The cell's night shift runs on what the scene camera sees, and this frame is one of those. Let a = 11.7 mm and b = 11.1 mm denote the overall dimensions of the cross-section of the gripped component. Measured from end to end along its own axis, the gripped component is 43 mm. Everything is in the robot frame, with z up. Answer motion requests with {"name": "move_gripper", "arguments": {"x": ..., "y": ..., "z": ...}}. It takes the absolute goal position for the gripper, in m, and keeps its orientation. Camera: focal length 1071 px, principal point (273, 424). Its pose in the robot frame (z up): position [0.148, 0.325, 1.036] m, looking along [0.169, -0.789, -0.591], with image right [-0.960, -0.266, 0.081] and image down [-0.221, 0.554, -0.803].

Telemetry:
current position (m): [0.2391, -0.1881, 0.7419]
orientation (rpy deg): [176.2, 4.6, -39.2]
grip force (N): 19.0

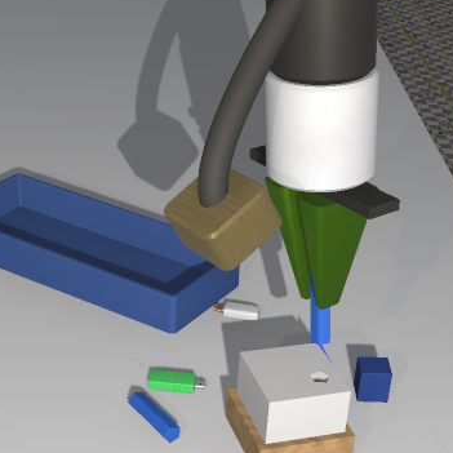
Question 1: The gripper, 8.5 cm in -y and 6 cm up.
{"name": "move_gripper", "arguments": {"x": 0.2391, "y": -0.2731, "z": 0.8019}}
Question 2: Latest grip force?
19.0 N
